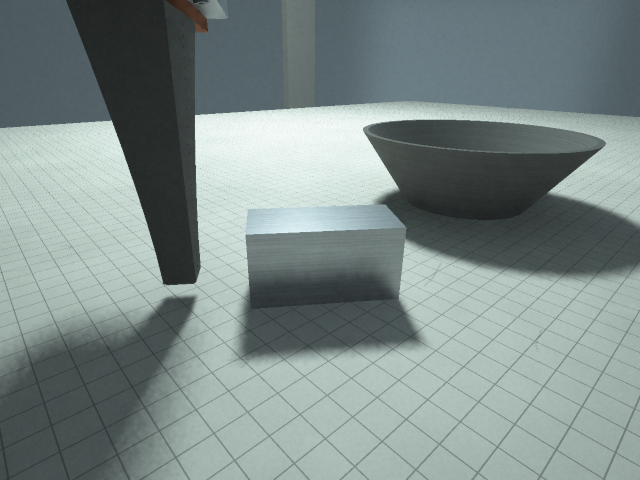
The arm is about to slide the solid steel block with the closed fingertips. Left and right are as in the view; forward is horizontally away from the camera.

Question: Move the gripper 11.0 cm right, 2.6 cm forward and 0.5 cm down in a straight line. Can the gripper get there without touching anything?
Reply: No
